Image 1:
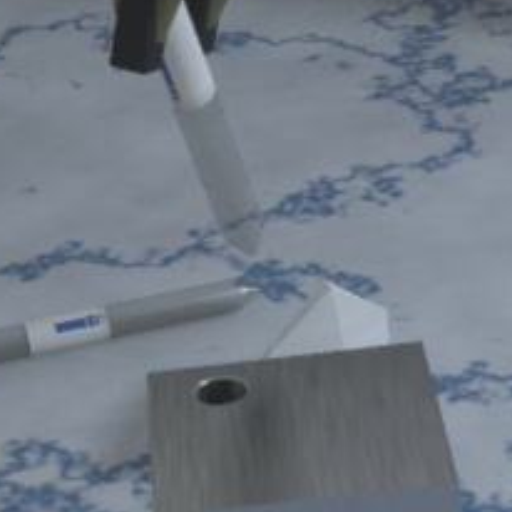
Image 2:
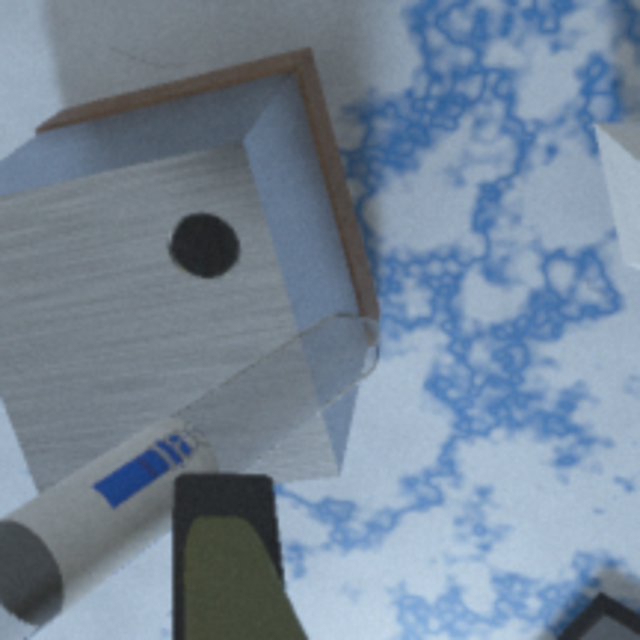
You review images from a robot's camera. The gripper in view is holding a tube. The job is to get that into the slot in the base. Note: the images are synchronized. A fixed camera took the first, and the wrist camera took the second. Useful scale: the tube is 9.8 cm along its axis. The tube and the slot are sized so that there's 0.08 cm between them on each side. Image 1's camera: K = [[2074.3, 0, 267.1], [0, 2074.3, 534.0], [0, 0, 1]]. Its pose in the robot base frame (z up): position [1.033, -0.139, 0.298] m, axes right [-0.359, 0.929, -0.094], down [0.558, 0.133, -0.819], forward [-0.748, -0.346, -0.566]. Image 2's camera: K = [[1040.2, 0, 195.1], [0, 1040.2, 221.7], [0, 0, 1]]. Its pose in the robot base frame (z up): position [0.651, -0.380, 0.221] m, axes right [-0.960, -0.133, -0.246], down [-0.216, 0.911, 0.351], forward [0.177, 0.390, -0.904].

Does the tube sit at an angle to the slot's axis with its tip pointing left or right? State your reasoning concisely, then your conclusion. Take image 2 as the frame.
Tip at [373, 327]
50 mm back along its center line: [170, 469]
If it were straight, that would be at [327, 551]
The difference has a component of 174.6 px left
At about 9.95 px/mm, that's 174.6 / 9.95 = 17.5 mm
Its rear end leans asin(17.5 / 50) = 20° that way, so its tip points right
Answer: Right
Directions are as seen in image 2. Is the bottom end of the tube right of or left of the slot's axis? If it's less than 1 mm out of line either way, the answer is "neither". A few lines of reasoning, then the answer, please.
Tip at [373, 327], slot at [203, 247]
Gap along the axis ≈ 18.4 mm
Pushed straight in, it lands at [384, 276]
Its miss has a component of 177.3 px right
Scale that way ≈ 6.23 px/mm
Offset = 177.3 / 6.23 = 28.5 mm
Answer: Right
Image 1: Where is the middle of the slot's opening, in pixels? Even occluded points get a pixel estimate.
[221, 390]
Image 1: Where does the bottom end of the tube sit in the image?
[252, 252]
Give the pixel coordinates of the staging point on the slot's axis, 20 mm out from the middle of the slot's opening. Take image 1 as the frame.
[211, 309]
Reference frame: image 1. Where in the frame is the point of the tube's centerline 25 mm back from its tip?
[222, 173]
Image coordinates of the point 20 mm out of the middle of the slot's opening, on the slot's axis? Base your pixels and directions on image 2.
[171, 298]
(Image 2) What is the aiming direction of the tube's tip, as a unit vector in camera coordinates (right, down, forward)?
[0.56, -0.21, 0.80]
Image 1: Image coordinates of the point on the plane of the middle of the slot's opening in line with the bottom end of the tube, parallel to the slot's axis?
[260, 324]
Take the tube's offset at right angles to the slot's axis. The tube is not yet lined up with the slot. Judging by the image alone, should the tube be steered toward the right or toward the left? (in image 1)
Toward the left
